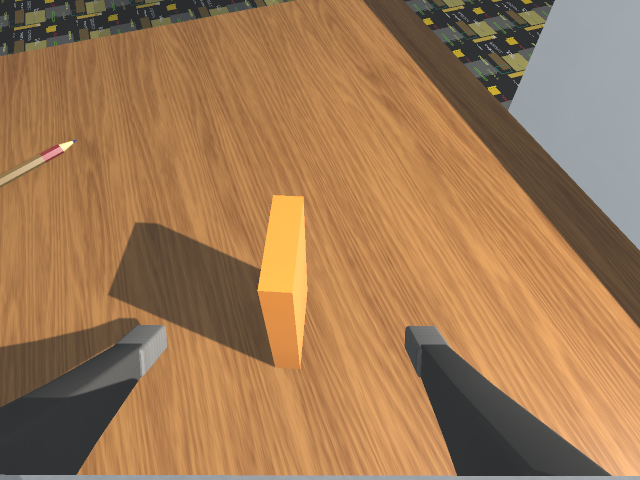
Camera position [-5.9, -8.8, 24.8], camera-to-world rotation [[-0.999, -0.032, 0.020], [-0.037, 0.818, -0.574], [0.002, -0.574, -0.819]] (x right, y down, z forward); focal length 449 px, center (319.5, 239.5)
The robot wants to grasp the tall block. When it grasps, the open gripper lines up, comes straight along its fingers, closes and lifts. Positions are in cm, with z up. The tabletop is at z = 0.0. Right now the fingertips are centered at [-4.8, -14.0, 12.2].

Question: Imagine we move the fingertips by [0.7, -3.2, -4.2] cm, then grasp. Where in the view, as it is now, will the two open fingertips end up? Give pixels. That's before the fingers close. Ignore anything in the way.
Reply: [196, 304] and [366, 304]

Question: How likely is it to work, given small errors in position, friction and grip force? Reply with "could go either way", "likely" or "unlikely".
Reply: likely
